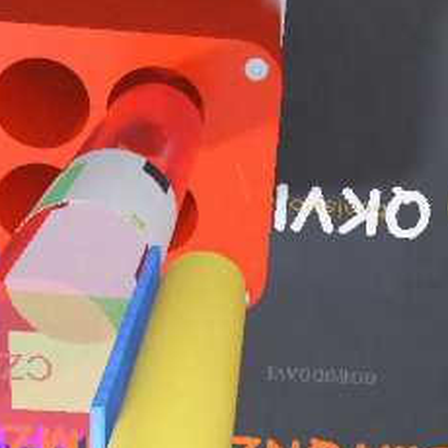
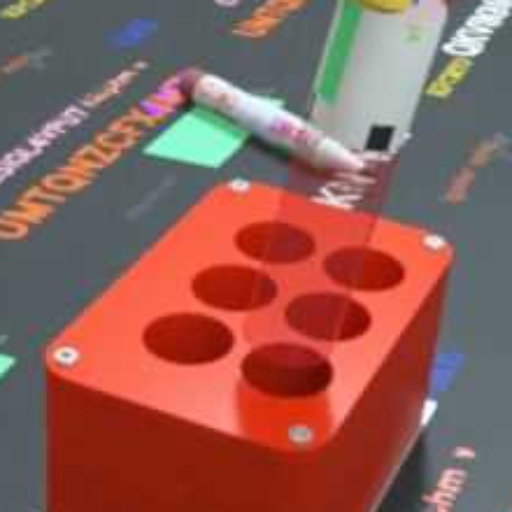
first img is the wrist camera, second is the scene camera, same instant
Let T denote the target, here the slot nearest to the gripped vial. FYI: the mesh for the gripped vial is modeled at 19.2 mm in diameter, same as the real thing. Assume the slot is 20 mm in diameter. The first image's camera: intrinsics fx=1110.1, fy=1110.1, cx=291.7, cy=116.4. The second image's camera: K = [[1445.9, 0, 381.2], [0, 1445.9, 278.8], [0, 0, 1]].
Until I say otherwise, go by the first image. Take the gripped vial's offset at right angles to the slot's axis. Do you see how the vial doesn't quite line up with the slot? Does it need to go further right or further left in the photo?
It needs to go further left.

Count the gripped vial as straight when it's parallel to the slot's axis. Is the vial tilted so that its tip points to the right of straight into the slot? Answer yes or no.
yes

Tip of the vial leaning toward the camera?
No

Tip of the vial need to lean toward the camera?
Yes
